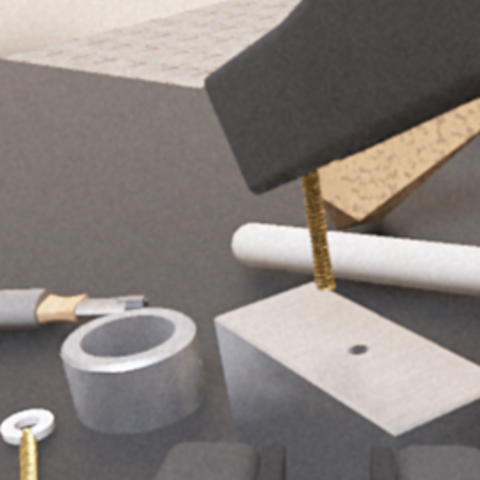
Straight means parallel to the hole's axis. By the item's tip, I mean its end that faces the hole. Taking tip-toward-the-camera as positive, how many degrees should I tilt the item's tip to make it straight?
-5 degrees

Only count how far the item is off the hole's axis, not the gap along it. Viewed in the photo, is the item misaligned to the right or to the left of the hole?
Left

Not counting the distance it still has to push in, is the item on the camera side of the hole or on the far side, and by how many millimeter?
On the far side, 11.5 mm.

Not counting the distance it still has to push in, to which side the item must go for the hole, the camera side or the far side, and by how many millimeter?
To the camera side, 11.5 mm.
